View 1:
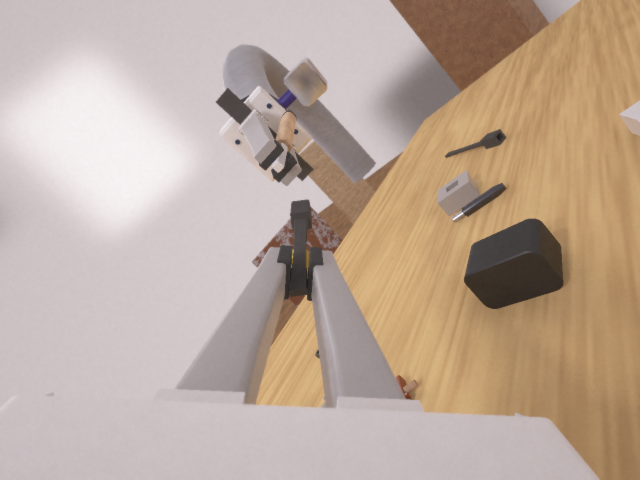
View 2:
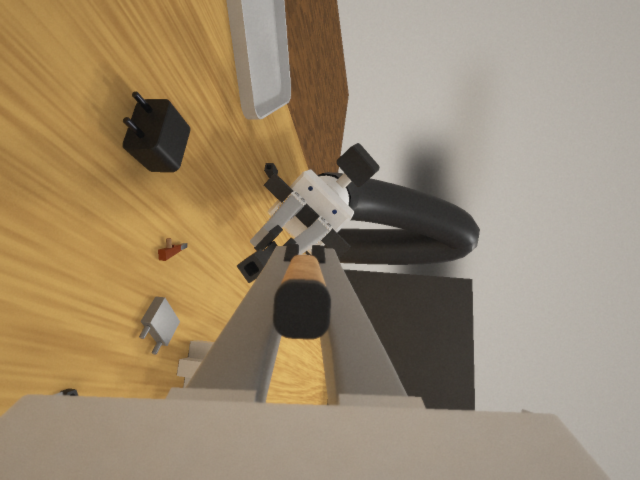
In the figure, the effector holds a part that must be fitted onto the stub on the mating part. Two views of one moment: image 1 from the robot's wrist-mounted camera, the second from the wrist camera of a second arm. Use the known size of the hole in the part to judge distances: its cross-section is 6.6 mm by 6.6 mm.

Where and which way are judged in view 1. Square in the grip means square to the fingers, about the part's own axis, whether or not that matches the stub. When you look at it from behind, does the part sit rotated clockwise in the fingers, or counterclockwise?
counterclockwise
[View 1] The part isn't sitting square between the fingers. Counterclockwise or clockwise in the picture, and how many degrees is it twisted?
Counterclockwise, 12.1°
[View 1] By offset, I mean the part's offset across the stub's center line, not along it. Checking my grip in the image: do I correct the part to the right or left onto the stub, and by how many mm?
Left, 18.6 mm
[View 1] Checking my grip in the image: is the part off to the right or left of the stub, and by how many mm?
Right, 18.6 mm
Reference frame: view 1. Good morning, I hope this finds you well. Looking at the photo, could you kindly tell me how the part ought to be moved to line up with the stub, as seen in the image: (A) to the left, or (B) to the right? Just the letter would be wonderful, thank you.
A
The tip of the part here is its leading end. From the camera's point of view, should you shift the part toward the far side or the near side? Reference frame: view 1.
The near side
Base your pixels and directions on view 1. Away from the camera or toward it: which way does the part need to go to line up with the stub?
toward
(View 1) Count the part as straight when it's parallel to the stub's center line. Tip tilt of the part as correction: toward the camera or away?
As correction, the tip should be tilted 5.4° toward the camera.
